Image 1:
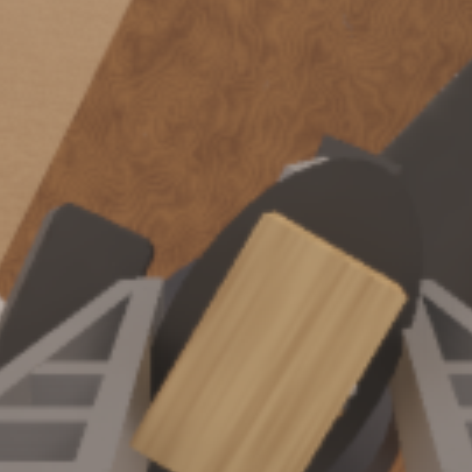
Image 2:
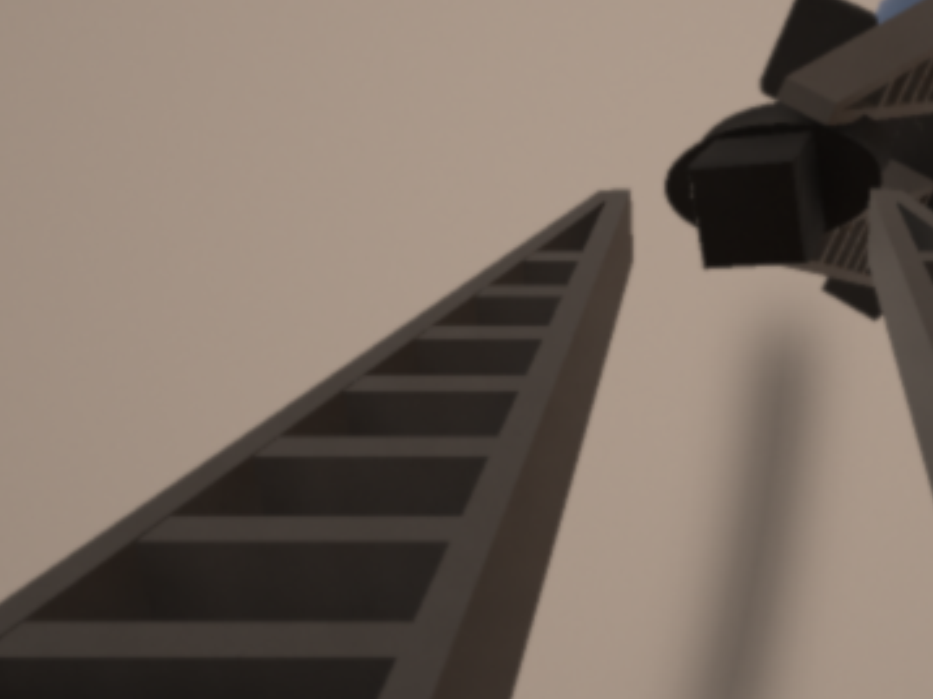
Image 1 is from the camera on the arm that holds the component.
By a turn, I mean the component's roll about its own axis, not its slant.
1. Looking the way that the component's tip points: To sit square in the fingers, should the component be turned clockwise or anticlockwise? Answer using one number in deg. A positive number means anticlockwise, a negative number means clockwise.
30

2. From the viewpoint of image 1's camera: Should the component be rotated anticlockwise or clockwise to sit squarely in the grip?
anticlockwise
